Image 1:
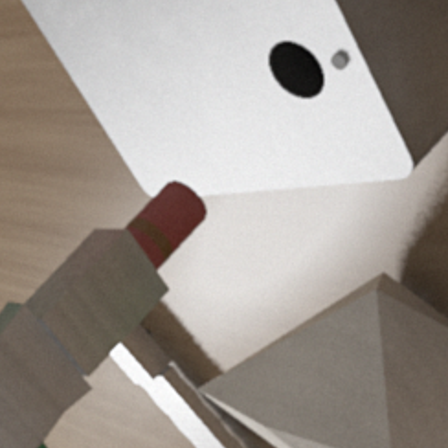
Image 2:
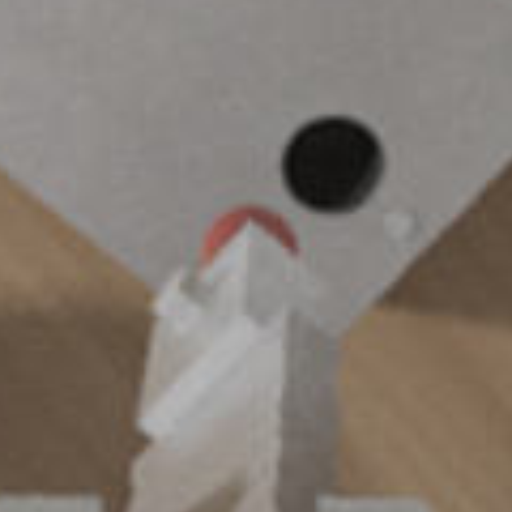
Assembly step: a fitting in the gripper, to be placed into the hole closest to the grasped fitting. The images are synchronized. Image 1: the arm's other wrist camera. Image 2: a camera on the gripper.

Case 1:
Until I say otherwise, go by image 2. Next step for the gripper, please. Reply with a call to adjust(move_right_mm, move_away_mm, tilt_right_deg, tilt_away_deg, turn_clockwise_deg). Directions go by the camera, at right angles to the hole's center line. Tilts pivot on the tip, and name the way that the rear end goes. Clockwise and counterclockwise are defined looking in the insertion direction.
adjust(6.3, 1.1, 3, 0, 0)

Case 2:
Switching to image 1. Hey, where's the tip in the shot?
(187, 200)

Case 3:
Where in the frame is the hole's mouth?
(296, 70)

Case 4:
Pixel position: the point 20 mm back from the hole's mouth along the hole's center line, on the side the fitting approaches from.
(184, 186)

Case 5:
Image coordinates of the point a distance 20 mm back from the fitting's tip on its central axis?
(76, 318)

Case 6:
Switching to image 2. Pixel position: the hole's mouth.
(333, 166)

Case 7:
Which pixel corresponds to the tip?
(250, 248)

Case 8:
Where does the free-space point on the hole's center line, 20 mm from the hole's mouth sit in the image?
(346, 270)

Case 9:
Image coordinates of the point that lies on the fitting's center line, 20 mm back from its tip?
(238, 375)

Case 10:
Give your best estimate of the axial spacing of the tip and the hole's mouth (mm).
17 mm

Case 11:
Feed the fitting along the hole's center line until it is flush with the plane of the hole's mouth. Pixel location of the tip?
(247, 159)

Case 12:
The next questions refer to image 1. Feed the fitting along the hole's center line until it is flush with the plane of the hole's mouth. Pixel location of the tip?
(279, 103)
